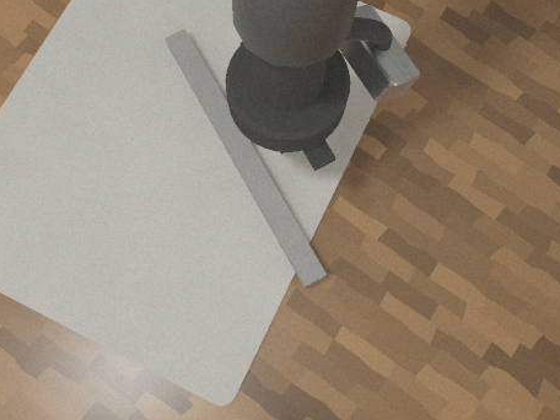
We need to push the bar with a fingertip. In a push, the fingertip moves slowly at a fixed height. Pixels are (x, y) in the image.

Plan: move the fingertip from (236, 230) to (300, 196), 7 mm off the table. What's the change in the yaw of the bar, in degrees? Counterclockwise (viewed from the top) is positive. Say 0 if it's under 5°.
17
